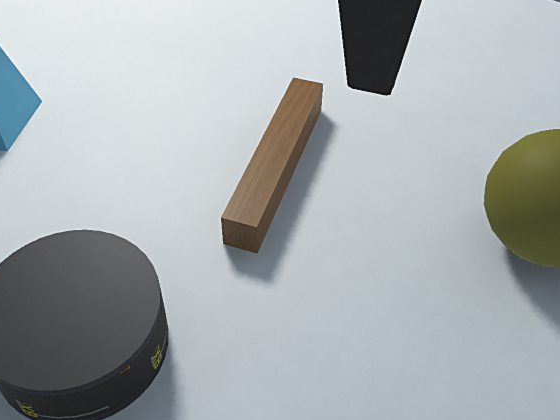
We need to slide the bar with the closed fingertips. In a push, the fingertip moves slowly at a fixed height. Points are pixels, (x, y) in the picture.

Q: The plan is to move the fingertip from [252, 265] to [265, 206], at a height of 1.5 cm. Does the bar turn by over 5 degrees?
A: No
